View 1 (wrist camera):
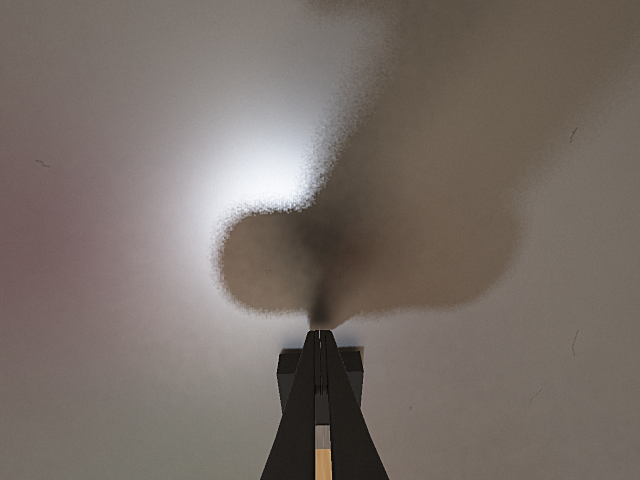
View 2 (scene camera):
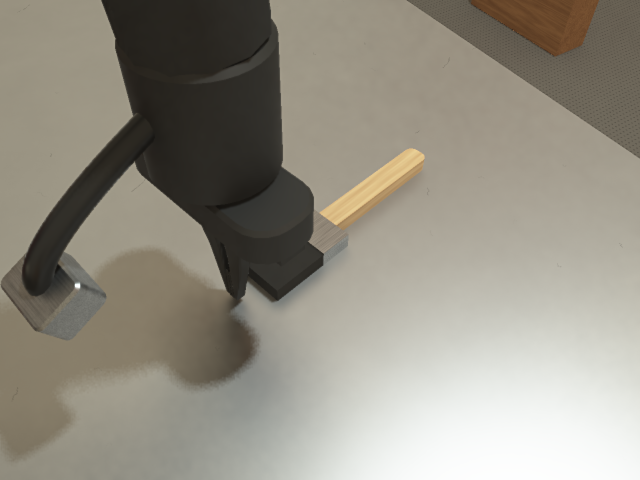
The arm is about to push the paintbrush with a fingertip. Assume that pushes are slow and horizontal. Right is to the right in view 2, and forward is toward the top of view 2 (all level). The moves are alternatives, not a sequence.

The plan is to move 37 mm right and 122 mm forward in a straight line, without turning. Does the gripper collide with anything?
Yes.

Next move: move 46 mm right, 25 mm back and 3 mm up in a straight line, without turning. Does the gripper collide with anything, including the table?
No.

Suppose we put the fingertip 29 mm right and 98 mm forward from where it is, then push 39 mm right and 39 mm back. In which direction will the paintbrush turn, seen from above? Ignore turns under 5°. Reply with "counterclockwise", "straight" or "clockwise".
counterclockwise
